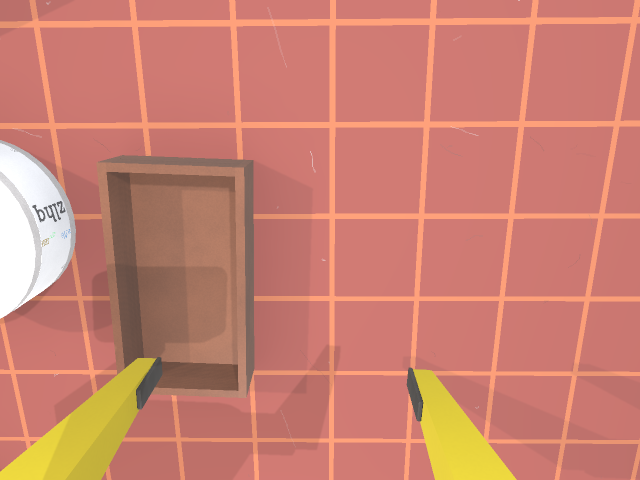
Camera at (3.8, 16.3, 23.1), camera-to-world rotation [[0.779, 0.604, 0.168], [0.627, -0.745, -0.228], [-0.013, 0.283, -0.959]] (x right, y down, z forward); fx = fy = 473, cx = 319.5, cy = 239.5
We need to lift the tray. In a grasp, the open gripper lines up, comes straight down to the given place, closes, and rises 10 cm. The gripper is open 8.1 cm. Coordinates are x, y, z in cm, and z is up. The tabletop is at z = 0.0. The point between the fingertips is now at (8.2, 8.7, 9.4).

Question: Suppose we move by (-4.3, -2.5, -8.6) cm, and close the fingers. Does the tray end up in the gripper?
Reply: Yes.

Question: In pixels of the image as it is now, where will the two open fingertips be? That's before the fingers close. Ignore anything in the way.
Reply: (119, 259) and (280, 266)

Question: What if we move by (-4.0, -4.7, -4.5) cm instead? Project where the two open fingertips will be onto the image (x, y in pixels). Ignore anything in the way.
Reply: (59, 331) and (248, 339)

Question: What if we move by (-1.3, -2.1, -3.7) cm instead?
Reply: (137, 334) and (334, 343)

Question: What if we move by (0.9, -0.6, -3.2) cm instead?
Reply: (198, 345) and (400, 353)

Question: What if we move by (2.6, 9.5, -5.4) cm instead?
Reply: (390, 168) and (591, 177)

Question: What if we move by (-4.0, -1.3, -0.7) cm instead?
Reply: (49, 313) and (289, 323)

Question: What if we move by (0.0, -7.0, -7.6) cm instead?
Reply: (136, 378) and (293, 385)

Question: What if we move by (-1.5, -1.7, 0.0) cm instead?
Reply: (94, 375) and (337, 385)
